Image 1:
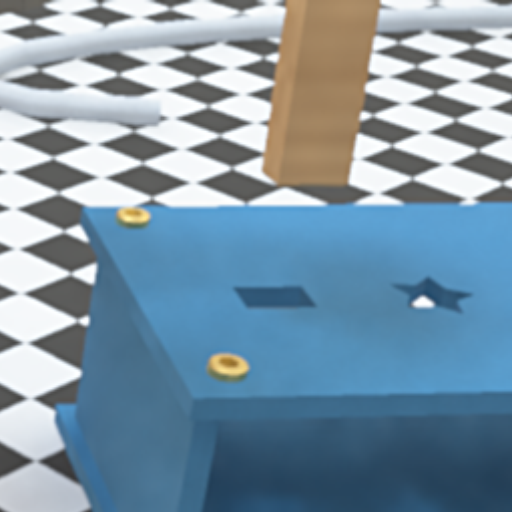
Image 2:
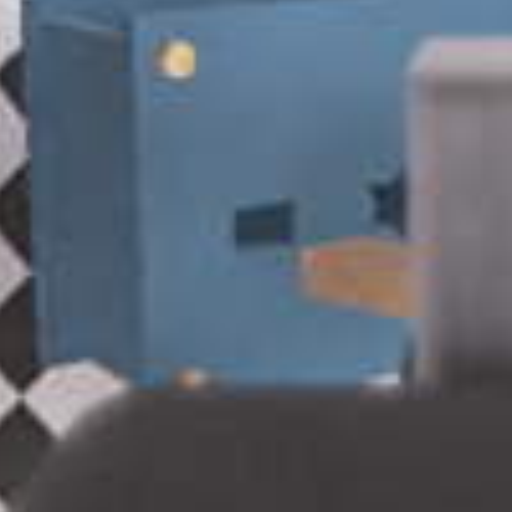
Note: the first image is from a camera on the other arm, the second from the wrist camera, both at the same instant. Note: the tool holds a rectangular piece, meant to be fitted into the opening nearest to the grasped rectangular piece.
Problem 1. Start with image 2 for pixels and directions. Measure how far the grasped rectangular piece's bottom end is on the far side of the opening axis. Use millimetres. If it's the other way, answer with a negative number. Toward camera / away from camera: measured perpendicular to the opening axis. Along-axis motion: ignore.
0.6
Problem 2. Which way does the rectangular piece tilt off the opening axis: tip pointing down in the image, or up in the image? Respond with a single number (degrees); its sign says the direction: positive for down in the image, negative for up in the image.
5.8
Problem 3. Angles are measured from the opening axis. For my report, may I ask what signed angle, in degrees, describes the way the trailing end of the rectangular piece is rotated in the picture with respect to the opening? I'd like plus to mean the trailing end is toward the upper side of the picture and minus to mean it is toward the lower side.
+5.8°
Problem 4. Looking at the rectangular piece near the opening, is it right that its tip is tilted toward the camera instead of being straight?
No
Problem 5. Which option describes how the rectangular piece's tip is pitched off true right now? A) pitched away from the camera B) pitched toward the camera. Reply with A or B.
A
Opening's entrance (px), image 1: [274, 297]
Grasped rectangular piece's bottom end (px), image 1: [303, 181]
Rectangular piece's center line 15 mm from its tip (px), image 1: [325, 50]
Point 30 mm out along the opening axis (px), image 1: [326, 56]
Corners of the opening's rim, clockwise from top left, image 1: [232, 287], [301, 286], [317, 307], [247, 308]
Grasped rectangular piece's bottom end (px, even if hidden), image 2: [331, 265]
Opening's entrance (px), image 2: [264, 227]
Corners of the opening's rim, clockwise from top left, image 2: [233, 210], [293, 199], [294, 243], [234, 255]
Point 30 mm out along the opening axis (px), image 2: [401, 281]
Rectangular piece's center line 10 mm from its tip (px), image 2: [378, 274]
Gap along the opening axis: 15.7 mm
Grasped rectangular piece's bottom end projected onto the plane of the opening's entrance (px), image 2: [264, 238]
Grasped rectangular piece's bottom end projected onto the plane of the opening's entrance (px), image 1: [277, 302]
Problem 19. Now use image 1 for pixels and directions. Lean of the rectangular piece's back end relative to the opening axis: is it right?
No
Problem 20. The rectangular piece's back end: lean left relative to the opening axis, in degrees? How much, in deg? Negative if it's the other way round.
2.8
